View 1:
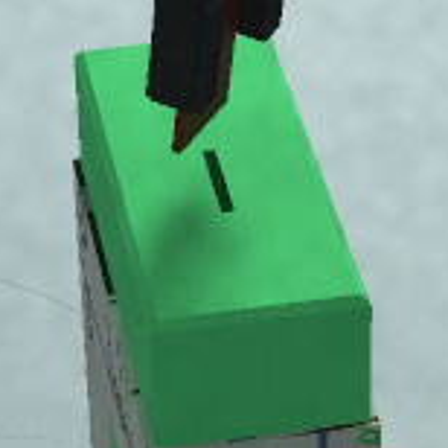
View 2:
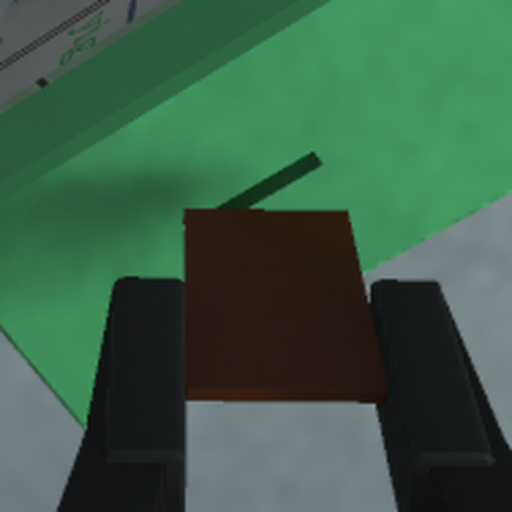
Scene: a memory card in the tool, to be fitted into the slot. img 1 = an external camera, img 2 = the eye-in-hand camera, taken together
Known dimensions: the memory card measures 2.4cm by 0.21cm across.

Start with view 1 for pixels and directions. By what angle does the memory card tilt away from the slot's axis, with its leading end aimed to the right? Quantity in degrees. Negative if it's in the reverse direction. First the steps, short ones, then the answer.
Leading end at (199, 126)
10 mm back along its center line: (204, 88)
If it were straight, that would be at (198, 87)
The difference has a component of 5.8 px to the right
At about 4.66 px/mm, that's 5.8 / 4.66 = 1.2 mm
Its back end leans asin(1.2 / 10) = 7° that way, so its leading end points to the left
Final answer: -7
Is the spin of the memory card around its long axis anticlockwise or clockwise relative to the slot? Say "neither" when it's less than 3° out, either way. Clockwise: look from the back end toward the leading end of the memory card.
clockwise
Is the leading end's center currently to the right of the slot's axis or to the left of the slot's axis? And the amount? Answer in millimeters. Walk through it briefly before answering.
Leading end at (199, 126), slot at (218, 180)
Gap along the axis ≈ 12.0 mm
Pushed straight in, it lands at (201, 172)
Its miss has a component of 16.6 px to the left
Scale that way ≈ 4.58 px/mm
Offset = 16.6 / 4.58 = 3.6 mm
Final answer: left, 3.6 mm
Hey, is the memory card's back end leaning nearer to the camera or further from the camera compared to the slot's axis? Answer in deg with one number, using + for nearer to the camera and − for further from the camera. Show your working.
Leading end at (199, 126)
10 mm back along its center line: (204, 88)
If it were straight, that would be at (198, 87)
The difference has a component of 0.7 px nearer to the camera
At about 2.47 px/mm, that's 0.7 / 2.47 = 0.3 mm
Its back end leans asin(0.3 / 10) = 2° that way, so its leading end points further from the camera
Final answer: 2
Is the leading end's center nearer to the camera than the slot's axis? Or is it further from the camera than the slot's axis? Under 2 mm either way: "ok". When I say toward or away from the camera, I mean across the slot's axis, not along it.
further
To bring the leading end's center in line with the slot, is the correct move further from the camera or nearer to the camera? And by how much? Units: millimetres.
nearer, 3.2 mm
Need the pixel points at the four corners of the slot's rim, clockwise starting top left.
(201, 150), (214, 149), (235, 211), (221, 212)
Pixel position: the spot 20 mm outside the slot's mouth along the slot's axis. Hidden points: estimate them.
(215, 102)
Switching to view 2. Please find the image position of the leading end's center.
(265, 214)
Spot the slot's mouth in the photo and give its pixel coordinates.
(251, 196)
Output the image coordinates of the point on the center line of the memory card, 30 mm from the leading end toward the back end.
(284, 383)
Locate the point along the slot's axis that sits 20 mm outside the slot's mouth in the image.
(258, 275)
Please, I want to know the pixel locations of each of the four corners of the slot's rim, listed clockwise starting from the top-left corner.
(181, 227), (313, 150), (323, 164), (192, 240)
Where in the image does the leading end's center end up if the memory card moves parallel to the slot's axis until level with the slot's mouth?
(261, 170)
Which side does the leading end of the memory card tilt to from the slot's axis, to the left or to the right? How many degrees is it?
left, 1°
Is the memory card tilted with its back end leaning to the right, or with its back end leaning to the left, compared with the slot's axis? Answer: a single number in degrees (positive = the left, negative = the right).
-1
